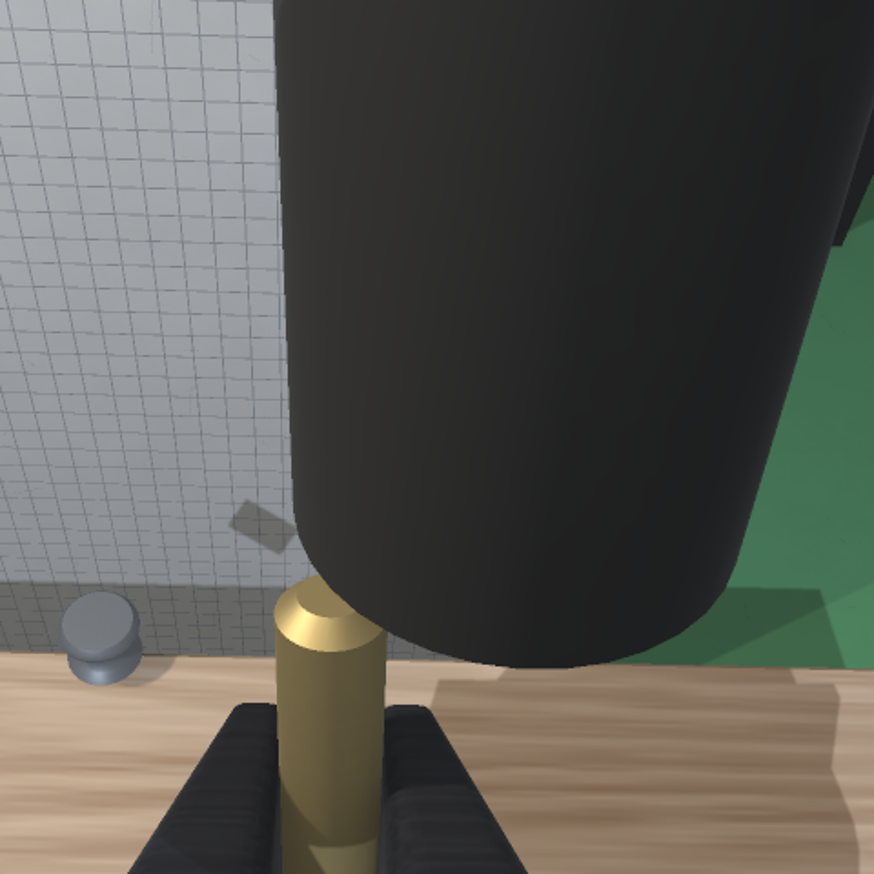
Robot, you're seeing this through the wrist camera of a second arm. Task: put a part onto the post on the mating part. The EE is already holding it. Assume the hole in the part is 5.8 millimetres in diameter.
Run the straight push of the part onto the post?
No. Swing the part's tail end 6° to the far side, pivoting on its leading end. Move the part 7.3 mm left and 6.3 mm to the far side. Then push it straight on.
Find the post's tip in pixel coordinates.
(331, 594)
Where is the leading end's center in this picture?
(512, 503)
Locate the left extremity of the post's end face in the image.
(296, 592)
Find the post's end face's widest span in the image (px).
69
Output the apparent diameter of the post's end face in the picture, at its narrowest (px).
45
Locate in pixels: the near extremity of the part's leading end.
(520, 675)
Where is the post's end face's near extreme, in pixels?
(328, 617)
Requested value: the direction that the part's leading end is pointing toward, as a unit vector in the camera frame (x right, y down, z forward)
[0.00, 0.78, 0.62]
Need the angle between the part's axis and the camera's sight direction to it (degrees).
49
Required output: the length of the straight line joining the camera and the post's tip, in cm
5.4 cm
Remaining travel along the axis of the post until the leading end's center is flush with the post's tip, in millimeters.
10.3 mm
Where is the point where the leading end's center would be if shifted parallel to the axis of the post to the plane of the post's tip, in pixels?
(490, 702)
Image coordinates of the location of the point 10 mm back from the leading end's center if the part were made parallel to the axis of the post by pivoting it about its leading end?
(539, 252)
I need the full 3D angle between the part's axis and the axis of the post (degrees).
6
